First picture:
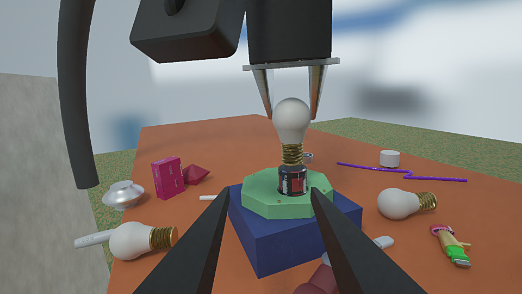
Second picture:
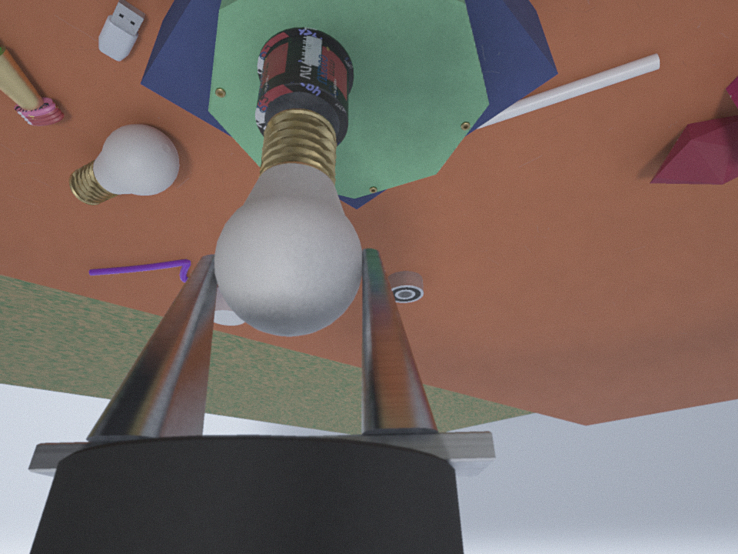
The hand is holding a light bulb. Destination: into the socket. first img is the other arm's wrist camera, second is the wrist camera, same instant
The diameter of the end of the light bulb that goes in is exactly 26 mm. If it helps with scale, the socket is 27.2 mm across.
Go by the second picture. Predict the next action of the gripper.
It's lined up and straight, so guide it straight in.
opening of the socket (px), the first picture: [292, 167]
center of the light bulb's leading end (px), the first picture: [292, 162]
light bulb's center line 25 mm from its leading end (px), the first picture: [291, 142]
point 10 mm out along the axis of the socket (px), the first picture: [292, 159]
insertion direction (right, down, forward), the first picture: [0.06, 0.96, 0.27]
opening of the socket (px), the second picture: [302, 123]
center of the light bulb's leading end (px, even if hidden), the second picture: [301, 135]
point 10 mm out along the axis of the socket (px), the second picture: [300, 143]
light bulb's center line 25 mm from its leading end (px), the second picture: [296, 189]
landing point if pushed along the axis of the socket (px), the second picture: [302, 123]
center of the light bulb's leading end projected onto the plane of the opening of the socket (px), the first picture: [292, 167]
